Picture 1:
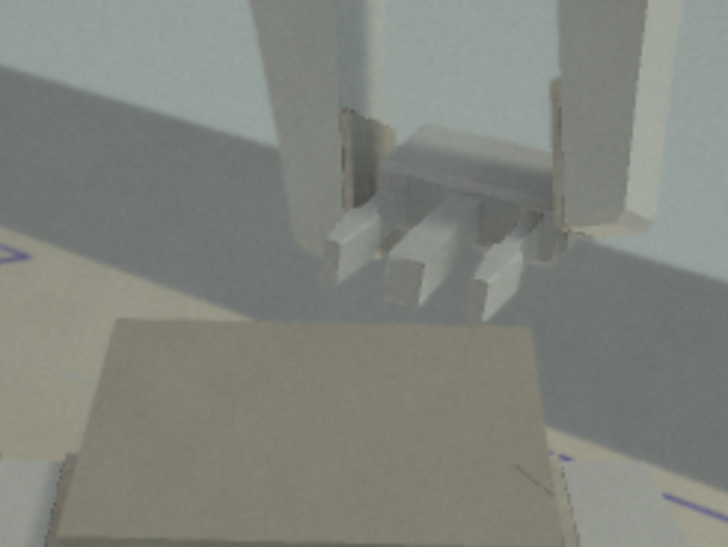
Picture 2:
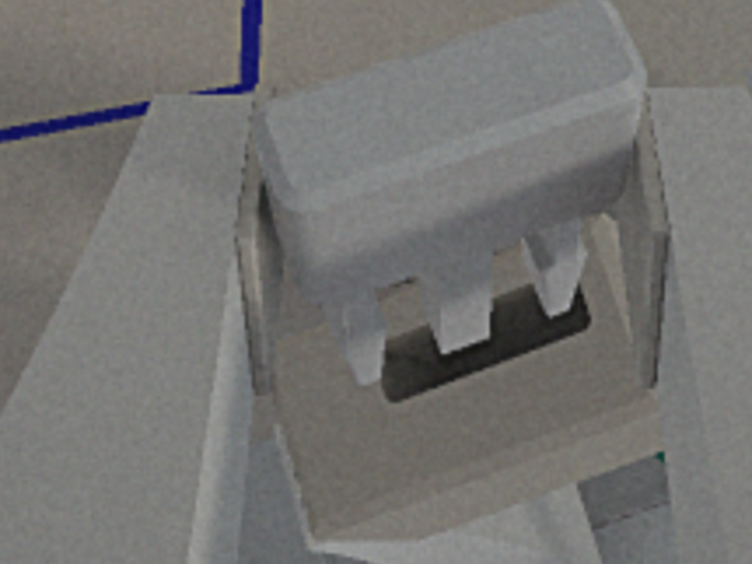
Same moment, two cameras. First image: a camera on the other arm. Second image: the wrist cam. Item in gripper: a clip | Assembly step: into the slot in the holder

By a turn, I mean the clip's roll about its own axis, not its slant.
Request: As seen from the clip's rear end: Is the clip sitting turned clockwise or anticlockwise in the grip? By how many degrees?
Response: 20.1 degrees anticlockwise
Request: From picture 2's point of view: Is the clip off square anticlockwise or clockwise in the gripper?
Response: anticlockwise
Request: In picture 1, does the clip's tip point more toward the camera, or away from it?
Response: toward
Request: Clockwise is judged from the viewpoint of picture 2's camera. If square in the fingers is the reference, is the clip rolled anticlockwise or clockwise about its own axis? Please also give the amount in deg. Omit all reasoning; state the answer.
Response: 20.1 degrees anticlockwise
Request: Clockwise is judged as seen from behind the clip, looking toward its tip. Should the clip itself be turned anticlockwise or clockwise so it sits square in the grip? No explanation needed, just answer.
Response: clockwise
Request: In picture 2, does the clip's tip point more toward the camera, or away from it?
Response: away
